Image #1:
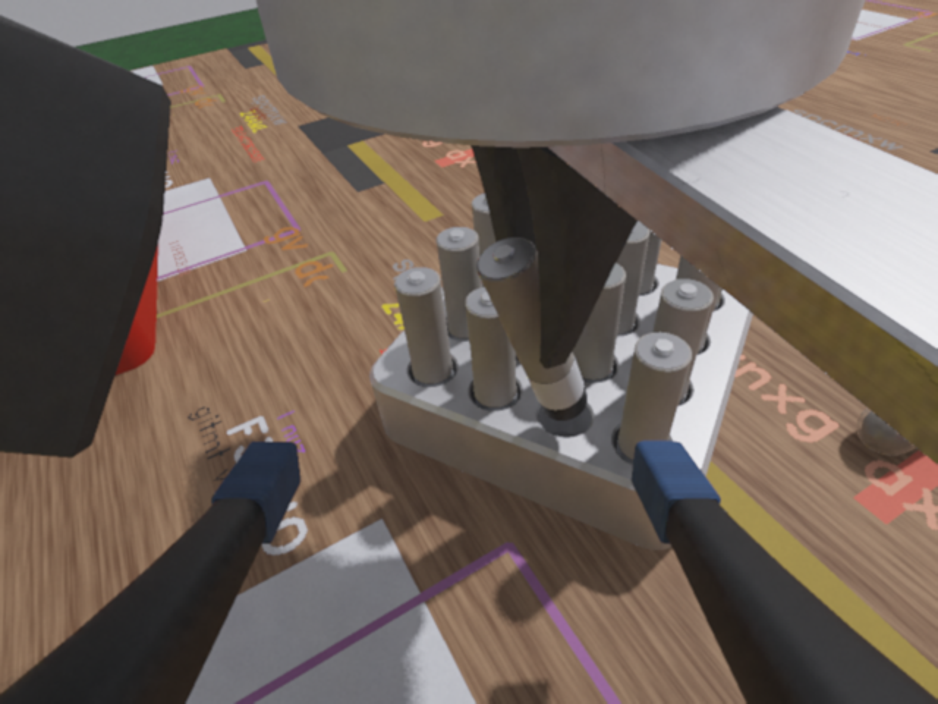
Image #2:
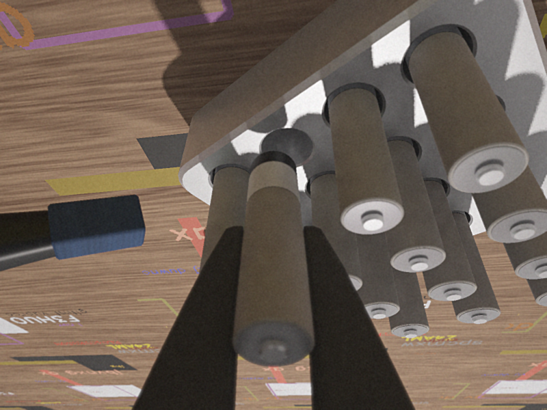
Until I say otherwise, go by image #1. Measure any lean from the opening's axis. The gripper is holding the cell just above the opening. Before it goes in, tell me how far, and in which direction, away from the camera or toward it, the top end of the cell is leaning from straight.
7.4 degrees, toward the camera
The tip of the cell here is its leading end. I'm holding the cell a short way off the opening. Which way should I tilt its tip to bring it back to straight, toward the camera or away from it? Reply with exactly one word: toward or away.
toward
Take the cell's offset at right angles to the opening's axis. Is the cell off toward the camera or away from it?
toward
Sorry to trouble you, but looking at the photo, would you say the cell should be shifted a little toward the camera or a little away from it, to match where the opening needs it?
away
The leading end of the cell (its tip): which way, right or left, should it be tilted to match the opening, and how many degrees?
Left, 14.8°
